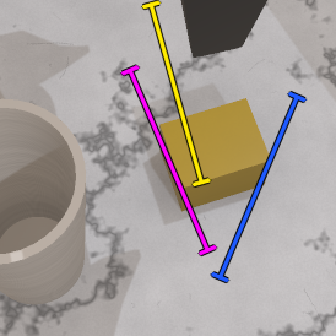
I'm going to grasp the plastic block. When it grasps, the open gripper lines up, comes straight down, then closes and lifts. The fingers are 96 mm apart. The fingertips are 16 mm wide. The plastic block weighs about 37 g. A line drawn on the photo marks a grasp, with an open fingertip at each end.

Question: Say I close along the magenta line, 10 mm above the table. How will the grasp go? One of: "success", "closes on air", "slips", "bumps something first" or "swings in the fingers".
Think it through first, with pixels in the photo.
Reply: Open fingertips: [130, 70] and [207, 250]
Way in: clear.
The fingers overlap it by 22 mm from their tips.
Width at the pads: 32 mm
Once gripped, the pads press on it about 5° from head-on.
Weight: about 37 g
Center of mass: [213, 155], 18 mm horizontally from the middle of where it's gripped
The pads can hold that.
Answer: success
